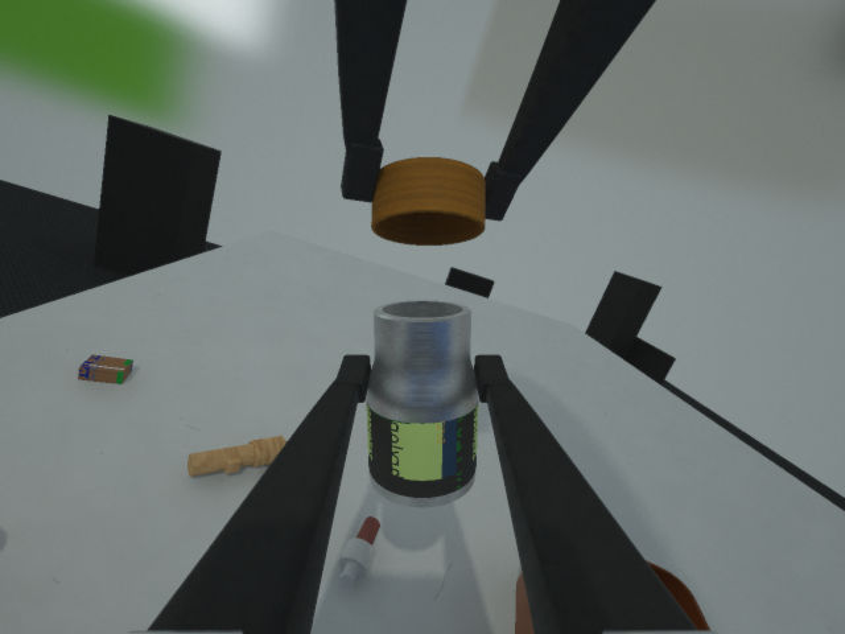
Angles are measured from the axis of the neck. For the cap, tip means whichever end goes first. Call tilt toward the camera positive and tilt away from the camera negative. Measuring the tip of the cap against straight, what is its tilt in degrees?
+17.6°
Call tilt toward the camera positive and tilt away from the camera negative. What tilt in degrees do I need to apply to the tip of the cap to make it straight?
-17.6°
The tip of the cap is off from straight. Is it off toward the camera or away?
toward
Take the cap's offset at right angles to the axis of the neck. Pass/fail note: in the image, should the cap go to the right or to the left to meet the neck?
To the left
